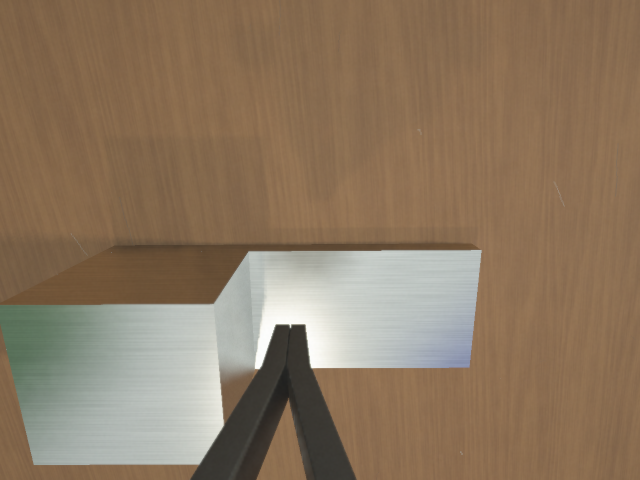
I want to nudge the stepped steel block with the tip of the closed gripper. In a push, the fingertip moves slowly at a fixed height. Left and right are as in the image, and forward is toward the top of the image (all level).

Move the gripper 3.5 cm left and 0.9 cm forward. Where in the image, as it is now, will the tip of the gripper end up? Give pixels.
[180, 317]

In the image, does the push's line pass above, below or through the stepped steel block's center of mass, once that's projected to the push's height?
Above it

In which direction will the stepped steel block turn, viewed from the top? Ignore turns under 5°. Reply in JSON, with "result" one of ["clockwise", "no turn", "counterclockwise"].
{"result": "counterclockwise"}

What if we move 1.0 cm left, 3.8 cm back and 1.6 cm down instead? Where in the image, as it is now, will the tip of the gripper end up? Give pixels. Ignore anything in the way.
[269, 409]

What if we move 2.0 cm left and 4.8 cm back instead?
[237, 464]

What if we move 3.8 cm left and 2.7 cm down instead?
[197, 305]

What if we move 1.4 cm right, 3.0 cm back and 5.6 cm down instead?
[331, 338]
